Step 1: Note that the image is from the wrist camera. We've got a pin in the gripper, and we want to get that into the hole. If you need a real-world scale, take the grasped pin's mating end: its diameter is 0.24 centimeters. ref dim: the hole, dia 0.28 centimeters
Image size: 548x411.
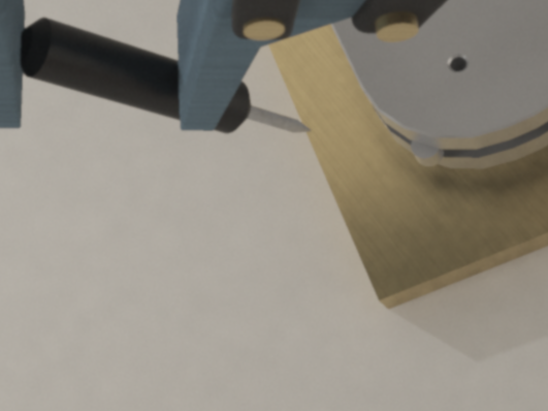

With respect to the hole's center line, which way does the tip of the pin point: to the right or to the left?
Right

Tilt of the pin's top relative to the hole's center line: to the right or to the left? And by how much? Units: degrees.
28 deg left

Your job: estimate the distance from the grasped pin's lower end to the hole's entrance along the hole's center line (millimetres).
11

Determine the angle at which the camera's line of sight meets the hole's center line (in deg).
25

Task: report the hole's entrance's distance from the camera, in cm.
17.8 cm

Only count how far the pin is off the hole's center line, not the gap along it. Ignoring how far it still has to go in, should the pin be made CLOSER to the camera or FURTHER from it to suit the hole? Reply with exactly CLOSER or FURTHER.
FURTHER

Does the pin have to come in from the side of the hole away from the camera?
No

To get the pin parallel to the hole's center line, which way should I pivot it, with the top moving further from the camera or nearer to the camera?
Nearer

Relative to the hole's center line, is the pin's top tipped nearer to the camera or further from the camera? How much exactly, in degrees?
12 deg further

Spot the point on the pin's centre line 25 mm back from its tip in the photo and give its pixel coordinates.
[196, 96]

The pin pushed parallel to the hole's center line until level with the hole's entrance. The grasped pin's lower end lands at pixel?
[326, 151]

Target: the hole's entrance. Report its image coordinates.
[458, 63]

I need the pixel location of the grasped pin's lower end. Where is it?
[310, 130]

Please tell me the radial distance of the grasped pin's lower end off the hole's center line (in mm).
28

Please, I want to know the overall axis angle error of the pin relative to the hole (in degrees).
30
